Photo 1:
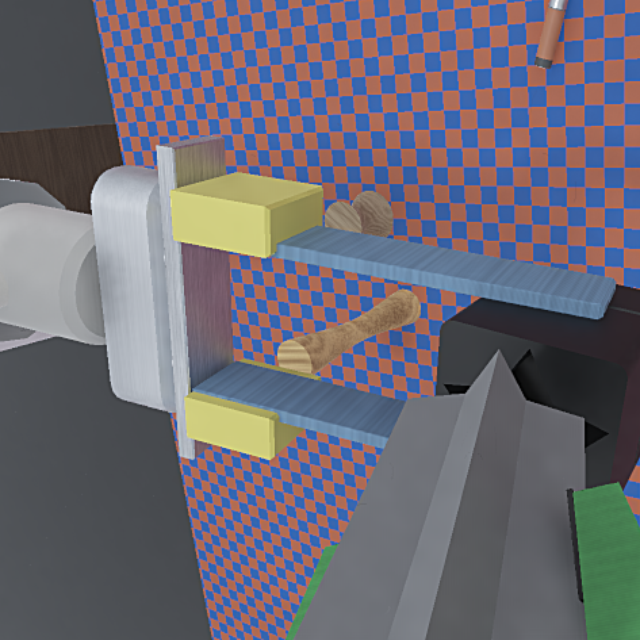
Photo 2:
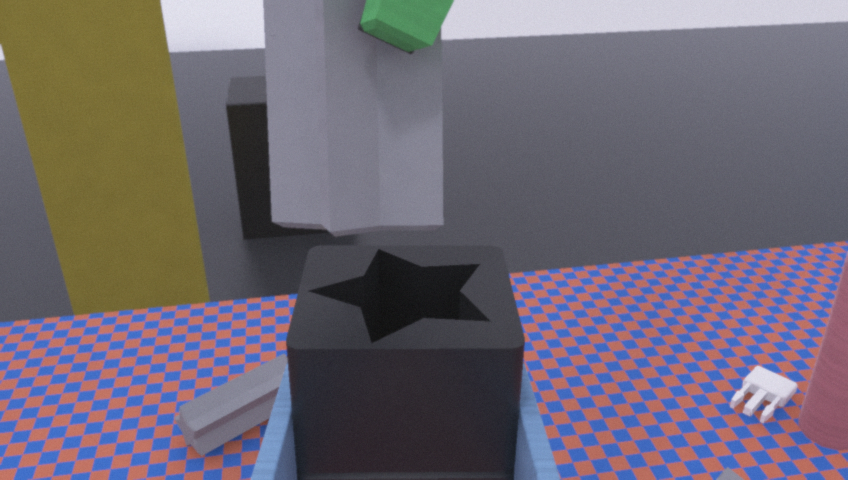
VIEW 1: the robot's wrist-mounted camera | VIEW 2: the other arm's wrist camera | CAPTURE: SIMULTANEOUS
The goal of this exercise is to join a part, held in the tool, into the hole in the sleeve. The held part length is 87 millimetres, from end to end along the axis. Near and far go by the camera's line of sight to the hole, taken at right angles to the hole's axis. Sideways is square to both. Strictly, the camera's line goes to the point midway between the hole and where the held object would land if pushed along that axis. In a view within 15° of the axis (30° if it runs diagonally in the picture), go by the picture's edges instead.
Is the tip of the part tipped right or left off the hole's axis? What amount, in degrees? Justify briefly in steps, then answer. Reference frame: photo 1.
Tip at (493, 430)
50 mm back along its center line: (457, 597)
If it were straight, that would be at (361, 574)
The difference has a component of 86.6 px right
At about 6.72 px/mm, that's 86.6 / 6.72 = 12.9 mm
Its tail end leans asin(12.9 / 50) = 15° that way, so its tip points left
Answer: Left, 15 deg
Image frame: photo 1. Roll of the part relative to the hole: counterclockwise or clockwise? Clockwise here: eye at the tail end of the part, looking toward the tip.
Counterclockwise
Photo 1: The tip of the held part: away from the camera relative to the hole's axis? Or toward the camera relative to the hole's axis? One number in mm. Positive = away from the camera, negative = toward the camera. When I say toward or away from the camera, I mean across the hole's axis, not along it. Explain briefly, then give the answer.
Photo 1: tip at (493, 430), hole at (519, 432)
Photo 2: tip at (364, 225), hole at (405, 290)
Let g be the gap along the axis, d the offset away from photo 1's camera, and s the offset to the right in photo 1
s ≈ -4.6 mm
In photo 1 it looks 3.3 mm out along the axis: 0.58 g + 0.81 d + 0.02 s = 3.3
In photo 2 it looks 13.8 mm out along the axis: 0.87 g - 0.25 d + 0.43 s = 13.8
Solving: g = 16.0 mm, d = -7.3 mm
Answer: -7.3
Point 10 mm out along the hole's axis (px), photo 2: (405, 250)
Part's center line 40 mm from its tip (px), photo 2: (360, 30)
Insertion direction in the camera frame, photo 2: [-0.01, 0.90, 0.44]
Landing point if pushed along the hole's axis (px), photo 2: (366, 291)
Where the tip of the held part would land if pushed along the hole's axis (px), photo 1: (521, 399)
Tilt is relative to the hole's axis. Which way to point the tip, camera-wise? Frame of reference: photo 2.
Away from the camera.
